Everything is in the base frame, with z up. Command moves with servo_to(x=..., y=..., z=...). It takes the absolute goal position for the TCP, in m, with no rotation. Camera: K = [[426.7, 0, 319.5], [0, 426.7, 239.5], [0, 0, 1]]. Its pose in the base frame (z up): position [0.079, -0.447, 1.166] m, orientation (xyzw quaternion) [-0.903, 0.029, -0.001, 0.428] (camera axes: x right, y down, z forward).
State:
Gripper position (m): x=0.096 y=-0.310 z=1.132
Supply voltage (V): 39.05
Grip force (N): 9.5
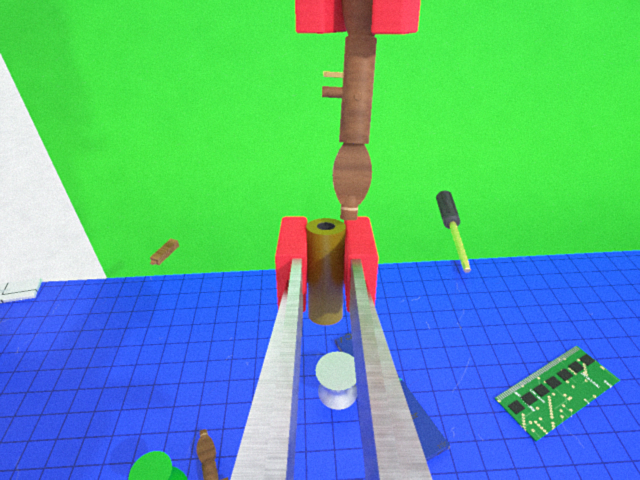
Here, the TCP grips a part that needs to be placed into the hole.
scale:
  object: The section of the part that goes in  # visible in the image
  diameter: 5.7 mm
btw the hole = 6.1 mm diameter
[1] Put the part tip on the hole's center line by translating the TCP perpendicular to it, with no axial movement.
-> servo_to(x=0.089, y=-0.308, z=1.132)

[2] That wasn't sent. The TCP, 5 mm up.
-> servo_to(x=0.096, y=-0.310, z=1.137)

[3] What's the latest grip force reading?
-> 9.5 N
